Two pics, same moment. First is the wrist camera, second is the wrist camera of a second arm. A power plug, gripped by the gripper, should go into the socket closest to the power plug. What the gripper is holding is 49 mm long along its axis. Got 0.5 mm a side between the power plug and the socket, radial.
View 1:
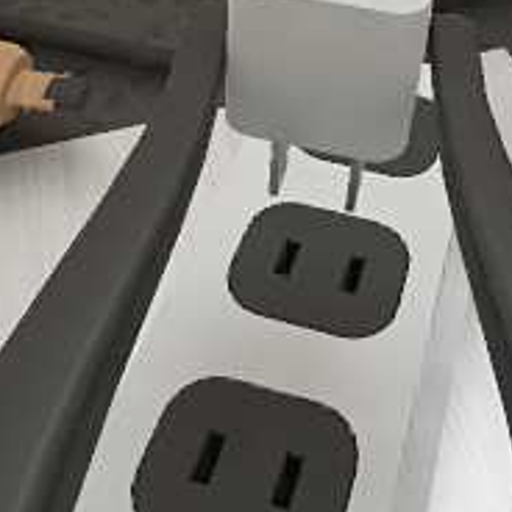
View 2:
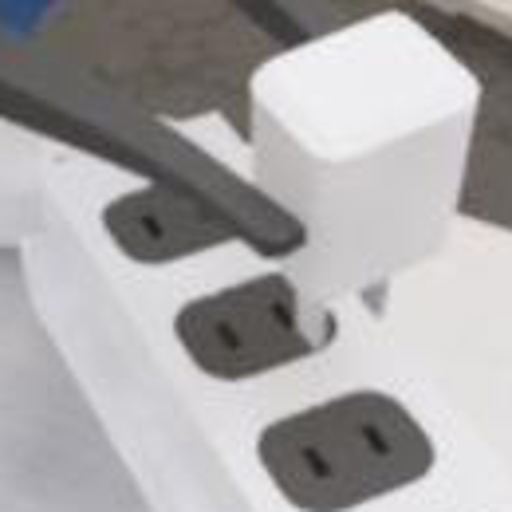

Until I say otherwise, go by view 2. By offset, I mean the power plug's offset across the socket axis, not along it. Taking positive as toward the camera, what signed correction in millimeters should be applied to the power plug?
+5 mm

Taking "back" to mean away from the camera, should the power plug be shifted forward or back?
forward

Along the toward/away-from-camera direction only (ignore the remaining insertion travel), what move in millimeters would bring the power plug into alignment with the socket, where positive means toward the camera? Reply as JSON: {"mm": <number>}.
{"mm": 5}

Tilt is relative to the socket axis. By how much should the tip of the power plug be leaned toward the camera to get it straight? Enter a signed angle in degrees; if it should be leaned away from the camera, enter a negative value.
3°

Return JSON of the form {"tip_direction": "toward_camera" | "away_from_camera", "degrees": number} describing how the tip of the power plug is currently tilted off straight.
{"tip_direction": "away_from_camera", "degrees": 3}

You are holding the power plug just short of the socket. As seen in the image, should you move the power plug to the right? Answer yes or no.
Yes

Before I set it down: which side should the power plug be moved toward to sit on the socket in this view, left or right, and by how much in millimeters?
Right, 3 millimeters

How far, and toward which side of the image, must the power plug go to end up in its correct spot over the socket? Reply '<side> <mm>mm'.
right 3mm

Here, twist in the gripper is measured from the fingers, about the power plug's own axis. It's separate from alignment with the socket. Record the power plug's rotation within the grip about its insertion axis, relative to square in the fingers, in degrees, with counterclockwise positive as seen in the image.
-10°

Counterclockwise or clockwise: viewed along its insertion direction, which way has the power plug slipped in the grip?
It has slipped clockwise in the grip.

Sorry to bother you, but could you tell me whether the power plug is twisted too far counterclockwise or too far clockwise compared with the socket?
Counterclockwise

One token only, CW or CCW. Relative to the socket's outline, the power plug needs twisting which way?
CW

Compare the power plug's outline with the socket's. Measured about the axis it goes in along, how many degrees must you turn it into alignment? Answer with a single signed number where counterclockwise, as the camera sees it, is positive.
-4 degrees
